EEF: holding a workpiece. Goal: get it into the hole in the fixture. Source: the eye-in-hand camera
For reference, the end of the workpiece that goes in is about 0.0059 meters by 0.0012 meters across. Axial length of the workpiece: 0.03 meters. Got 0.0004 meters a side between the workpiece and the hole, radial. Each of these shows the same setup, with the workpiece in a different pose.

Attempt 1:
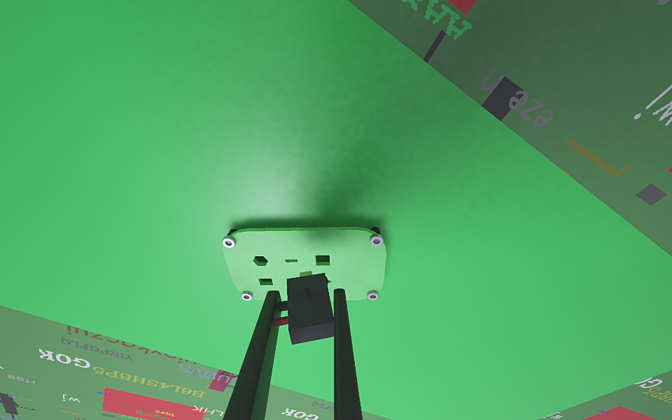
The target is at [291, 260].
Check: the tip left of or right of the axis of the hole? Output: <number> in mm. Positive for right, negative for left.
+8
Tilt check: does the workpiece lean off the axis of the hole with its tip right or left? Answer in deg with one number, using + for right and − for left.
-11
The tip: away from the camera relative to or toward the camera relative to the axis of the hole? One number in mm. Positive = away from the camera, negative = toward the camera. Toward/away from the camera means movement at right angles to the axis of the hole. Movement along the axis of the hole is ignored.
-7
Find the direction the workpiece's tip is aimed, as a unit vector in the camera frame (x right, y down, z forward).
[-0.18, -0.55, 0.82]
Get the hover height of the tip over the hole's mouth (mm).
12

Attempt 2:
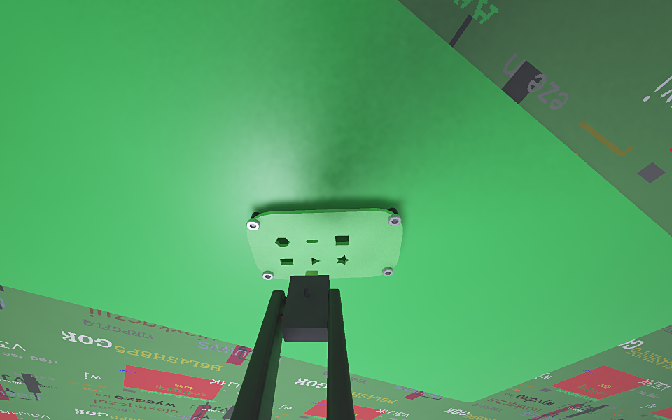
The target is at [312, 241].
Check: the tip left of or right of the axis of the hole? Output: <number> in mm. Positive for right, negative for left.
+1
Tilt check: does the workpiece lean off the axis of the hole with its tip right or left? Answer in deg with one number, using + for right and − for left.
+1
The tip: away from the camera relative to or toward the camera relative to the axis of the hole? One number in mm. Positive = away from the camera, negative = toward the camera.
-3
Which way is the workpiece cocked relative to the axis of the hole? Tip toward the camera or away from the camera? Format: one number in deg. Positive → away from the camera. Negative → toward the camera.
+1
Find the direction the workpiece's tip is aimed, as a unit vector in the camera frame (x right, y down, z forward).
[0.01, -0.58, 0.81]
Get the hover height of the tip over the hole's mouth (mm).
23

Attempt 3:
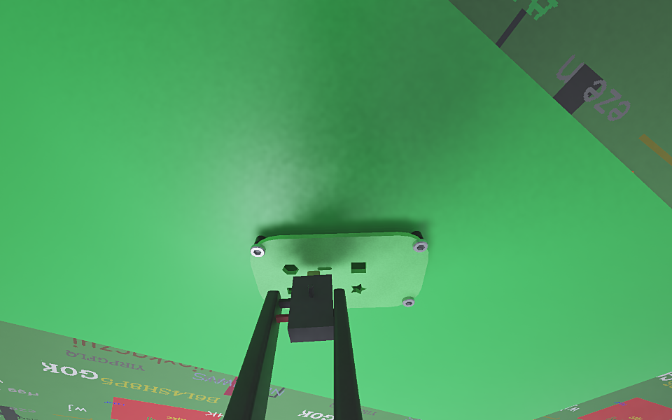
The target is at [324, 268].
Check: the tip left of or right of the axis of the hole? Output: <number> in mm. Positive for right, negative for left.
-5
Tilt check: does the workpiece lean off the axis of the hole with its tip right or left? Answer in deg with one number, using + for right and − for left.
-2
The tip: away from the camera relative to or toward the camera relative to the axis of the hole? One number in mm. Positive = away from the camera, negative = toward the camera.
0
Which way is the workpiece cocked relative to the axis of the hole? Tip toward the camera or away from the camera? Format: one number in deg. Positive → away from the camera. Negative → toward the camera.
0
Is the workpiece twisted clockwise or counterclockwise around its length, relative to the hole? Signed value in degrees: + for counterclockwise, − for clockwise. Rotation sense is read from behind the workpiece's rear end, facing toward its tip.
0
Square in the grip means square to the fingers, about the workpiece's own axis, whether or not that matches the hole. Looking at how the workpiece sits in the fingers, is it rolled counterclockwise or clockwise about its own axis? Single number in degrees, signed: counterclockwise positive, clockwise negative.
0
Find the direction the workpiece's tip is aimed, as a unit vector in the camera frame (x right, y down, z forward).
[-0.04, -0.58, 0.82]
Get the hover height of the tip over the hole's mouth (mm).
2

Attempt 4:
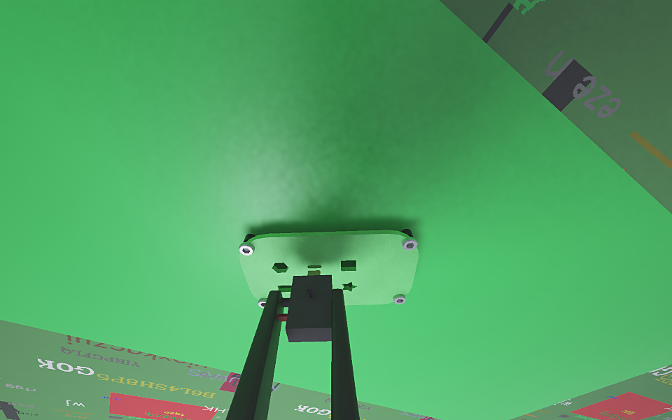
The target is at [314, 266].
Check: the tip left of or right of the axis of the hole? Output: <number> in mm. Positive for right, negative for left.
0
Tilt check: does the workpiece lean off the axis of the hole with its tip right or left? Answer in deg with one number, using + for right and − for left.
0
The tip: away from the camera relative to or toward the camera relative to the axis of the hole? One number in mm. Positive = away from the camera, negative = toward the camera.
0
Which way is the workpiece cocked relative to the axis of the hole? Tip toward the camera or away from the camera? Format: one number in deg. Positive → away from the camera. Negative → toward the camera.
0
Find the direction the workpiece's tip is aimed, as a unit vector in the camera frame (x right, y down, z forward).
[-0.01, -0.59, 0.81]
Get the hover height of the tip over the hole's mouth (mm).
3

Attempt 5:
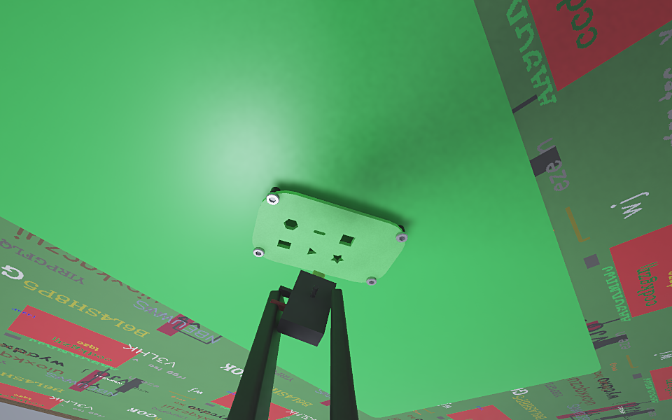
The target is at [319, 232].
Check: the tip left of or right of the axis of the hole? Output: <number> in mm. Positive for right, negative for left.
+2
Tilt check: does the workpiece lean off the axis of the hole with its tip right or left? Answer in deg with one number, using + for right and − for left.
+10
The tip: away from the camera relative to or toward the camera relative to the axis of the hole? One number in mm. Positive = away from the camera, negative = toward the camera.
0
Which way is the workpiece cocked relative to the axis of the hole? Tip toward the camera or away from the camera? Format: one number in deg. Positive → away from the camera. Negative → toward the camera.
+3
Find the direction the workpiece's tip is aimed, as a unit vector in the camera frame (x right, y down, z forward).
[0.19, -0.53, 0.83]
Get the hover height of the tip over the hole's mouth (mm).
27

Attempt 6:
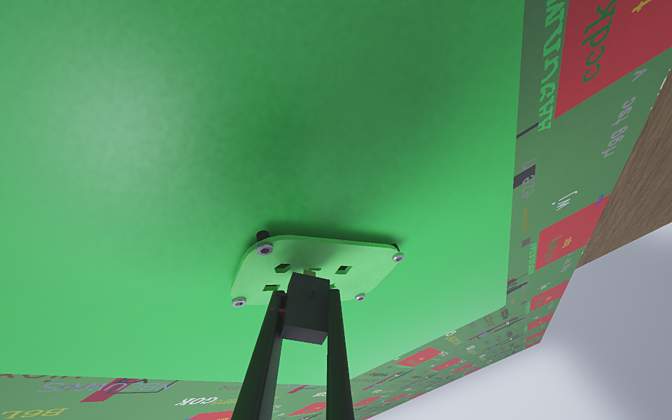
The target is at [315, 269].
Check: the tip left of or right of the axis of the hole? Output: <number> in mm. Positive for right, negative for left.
-3
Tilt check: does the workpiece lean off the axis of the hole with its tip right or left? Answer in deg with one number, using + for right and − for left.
+15
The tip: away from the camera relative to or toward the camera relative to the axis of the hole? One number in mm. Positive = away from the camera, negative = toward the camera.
-2
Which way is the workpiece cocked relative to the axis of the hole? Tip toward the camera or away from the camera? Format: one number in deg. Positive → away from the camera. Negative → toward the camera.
+12
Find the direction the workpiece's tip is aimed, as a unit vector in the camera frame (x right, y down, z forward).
[-0.01, -0.59, 0.81]
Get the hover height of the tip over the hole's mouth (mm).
1

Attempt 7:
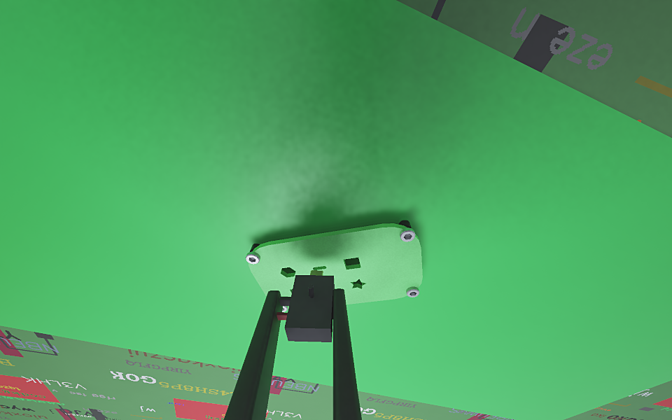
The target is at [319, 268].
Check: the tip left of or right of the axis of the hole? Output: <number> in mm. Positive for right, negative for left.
-1
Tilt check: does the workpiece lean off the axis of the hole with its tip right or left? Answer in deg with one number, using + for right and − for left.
+1
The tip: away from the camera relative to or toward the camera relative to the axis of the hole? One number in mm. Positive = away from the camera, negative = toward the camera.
-3
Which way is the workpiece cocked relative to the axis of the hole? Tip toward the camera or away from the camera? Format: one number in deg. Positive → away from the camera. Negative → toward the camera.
0
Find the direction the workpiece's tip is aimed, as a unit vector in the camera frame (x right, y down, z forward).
[0.04, -0.59, 0.80]
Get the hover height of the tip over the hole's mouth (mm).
5

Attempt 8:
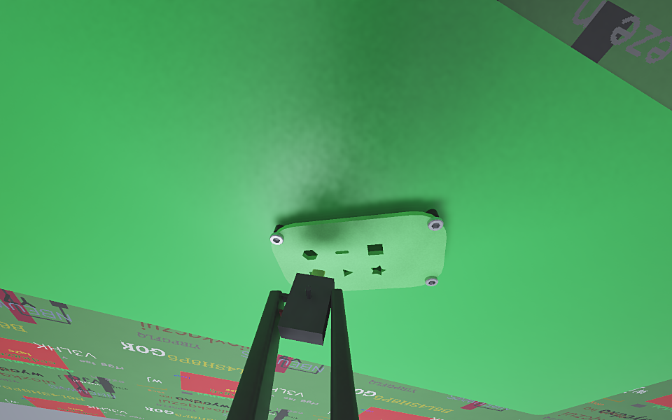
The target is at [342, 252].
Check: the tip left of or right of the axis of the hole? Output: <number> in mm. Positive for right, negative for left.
-10
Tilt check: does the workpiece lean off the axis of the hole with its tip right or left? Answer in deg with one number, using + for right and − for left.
+7
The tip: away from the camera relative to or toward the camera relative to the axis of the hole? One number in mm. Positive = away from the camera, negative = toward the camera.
+2
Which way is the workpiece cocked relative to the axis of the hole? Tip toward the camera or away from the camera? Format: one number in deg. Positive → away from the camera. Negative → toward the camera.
-1
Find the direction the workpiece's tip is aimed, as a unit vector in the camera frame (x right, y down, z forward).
[0.18, -0.63, 0.76]
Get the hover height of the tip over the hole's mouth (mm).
10
